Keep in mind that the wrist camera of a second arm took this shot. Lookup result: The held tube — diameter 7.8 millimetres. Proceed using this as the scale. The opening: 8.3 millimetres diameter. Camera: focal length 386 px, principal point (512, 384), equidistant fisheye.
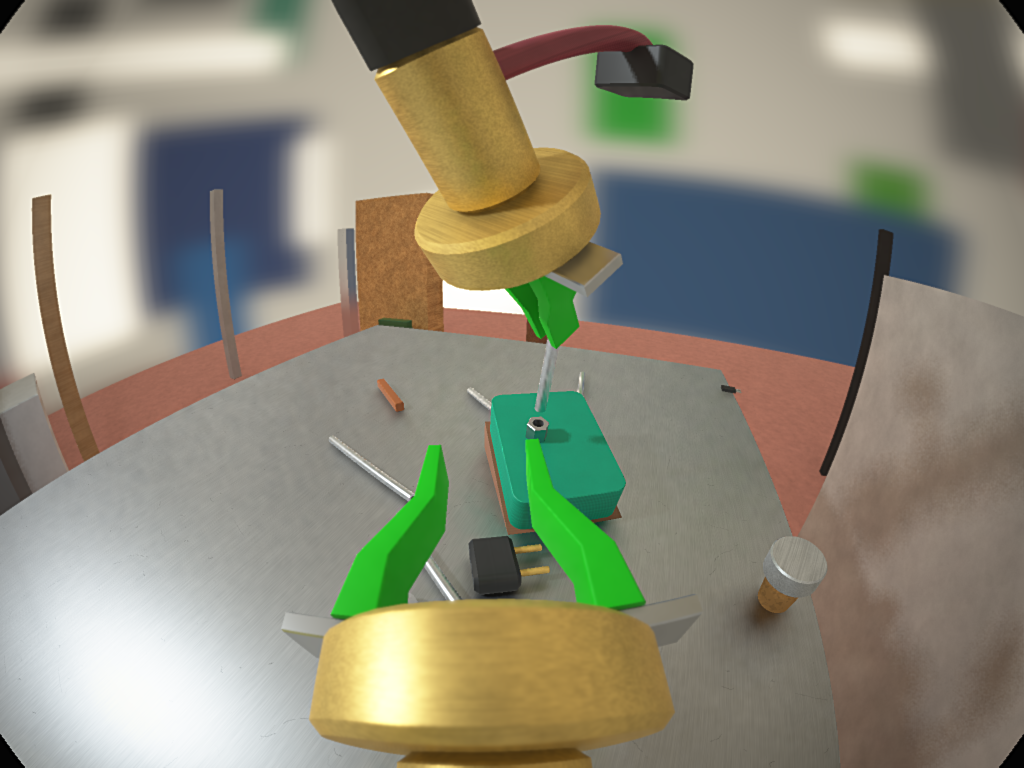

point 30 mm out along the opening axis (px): (543, 389)
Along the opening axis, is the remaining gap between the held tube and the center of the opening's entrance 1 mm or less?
no
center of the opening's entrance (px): (538, 423)
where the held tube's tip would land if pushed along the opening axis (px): (537, 427)
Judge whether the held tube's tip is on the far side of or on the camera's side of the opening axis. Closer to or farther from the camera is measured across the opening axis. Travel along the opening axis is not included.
camera's side
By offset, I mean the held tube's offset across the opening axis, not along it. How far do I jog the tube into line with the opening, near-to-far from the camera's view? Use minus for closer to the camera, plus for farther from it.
+4.7 mm
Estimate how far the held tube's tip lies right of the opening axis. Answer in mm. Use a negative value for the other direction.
-0.3
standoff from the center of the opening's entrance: 17.5 mm
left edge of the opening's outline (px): (532, 422)
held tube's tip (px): (540, 408)
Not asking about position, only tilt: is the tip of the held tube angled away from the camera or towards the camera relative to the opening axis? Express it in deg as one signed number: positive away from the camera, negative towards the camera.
4
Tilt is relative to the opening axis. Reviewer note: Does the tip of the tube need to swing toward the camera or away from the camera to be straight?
The tip needs to swing 4° toward the camera.
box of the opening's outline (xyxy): [532, 419, 543, 427]
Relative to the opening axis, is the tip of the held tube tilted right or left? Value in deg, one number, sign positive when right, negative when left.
-2
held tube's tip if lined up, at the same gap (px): (541, 404)
